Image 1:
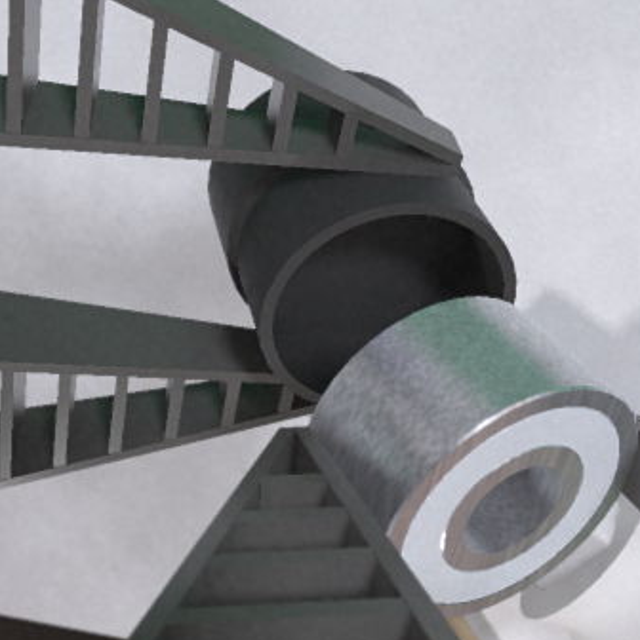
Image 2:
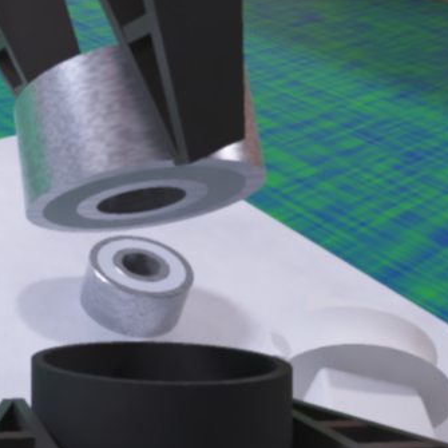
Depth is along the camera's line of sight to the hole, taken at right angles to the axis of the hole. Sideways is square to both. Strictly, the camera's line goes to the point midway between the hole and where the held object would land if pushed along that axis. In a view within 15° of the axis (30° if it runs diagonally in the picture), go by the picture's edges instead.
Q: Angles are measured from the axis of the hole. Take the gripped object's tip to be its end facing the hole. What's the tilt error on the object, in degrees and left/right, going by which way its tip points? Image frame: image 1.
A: 14° left
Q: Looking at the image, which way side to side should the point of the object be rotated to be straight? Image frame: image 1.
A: Right
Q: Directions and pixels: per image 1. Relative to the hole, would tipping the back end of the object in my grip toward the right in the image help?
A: No
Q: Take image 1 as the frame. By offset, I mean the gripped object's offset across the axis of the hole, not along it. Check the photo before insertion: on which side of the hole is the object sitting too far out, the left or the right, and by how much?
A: The left, 1.4 mm
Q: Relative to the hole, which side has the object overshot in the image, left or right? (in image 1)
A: Left
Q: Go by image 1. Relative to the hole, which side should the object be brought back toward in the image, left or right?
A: Right
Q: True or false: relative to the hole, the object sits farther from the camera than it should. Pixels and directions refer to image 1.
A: False
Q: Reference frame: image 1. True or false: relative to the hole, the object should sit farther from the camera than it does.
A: True
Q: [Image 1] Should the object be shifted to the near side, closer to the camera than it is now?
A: No
